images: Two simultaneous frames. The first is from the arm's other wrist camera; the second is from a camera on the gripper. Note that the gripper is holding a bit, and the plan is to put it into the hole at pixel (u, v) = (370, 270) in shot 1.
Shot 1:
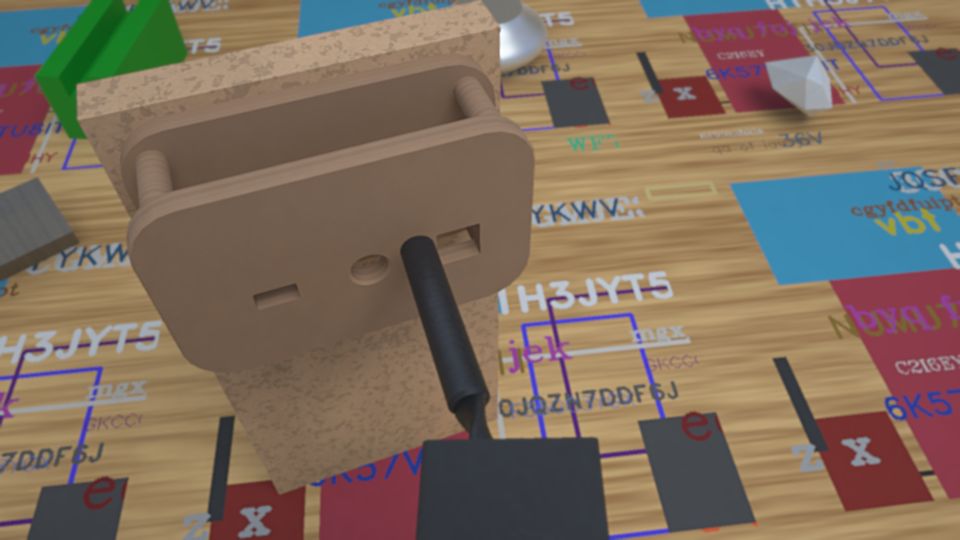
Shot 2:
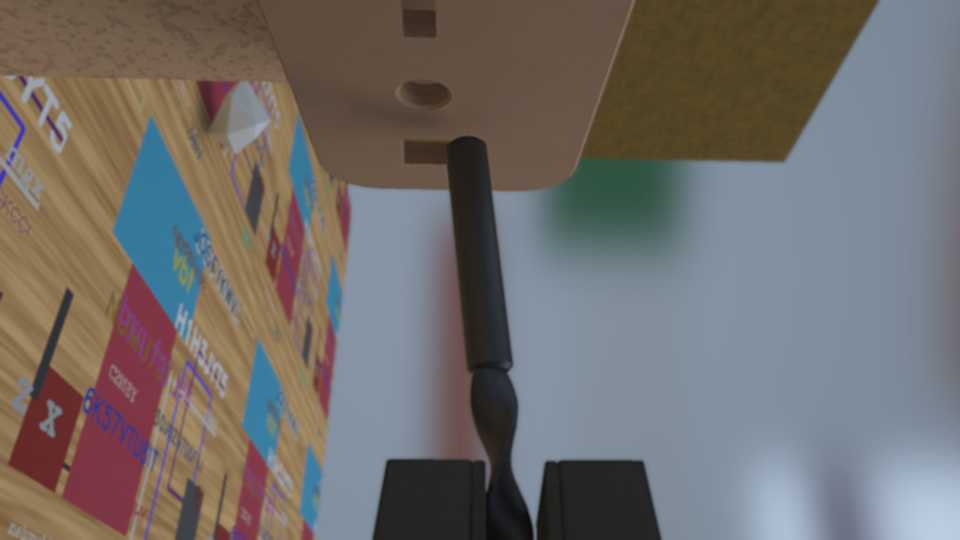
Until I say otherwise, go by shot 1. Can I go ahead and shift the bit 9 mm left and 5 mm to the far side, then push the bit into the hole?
Not yet. Swing the bit's rear end 3° right and 7° to the far side, pivoting on its leading end. Then make that move, and push it straight in.
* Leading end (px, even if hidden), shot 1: (416, 247)
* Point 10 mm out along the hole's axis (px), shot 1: (386, 313)
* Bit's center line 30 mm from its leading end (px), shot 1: (463, 385)
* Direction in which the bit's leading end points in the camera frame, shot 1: [-0.28, -0.66, 0.70]
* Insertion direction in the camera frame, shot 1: [-0.35, -0.71, 0.61]
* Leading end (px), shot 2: (465, 144)
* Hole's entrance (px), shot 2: (423, 95)
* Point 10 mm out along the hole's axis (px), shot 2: (421, 162)
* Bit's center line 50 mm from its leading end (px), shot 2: (505, 510)
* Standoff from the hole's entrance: 3 mm
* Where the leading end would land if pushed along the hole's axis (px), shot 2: (465, 126)
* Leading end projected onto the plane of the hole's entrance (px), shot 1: (411, 234)
